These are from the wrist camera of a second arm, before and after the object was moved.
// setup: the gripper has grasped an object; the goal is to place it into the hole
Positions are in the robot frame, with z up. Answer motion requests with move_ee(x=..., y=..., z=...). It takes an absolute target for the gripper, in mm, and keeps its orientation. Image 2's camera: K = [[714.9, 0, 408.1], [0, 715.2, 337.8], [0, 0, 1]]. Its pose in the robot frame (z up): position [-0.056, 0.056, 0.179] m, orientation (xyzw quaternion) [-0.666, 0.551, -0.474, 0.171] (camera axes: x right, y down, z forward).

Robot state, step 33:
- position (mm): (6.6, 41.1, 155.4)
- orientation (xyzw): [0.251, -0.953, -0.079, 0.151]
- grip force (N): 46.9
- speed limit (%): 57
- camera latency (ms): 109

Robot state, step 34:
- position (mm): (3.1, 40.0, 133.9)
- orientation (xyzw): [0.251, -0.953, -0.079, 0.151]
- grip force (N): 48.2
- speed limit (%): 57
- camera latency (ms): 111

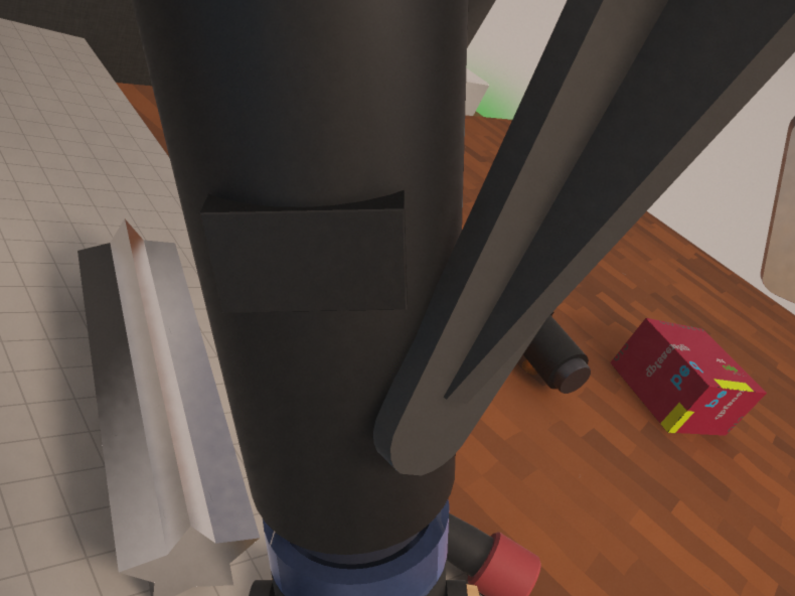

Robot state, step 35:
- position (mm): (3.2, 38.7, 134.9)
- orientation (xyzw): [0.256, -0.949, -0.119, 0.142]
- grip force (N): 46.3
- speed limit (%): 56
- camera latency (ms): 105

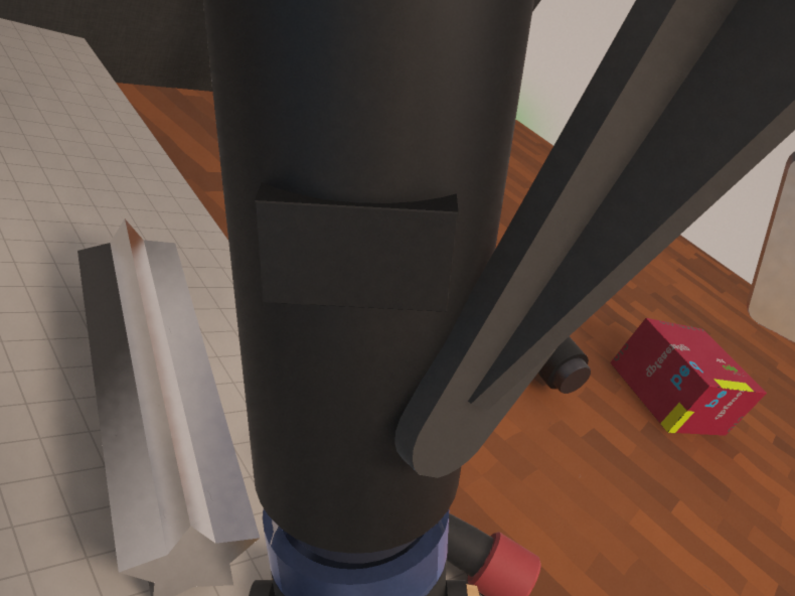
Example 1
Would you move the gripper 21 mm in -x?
move_ee(x=-17.8, y=38.7, z=134.9)
